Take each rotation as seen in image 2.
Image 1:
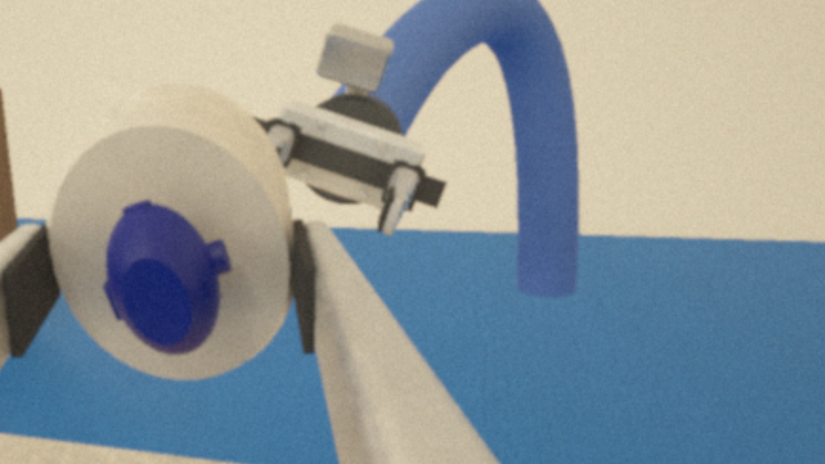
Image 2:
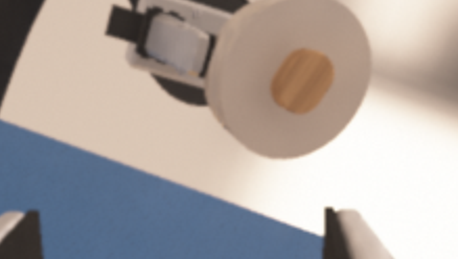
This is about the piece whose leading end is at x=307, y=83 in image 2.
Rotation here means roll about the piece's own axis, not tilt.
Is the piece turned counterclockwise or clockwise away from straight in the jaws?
Clockwise
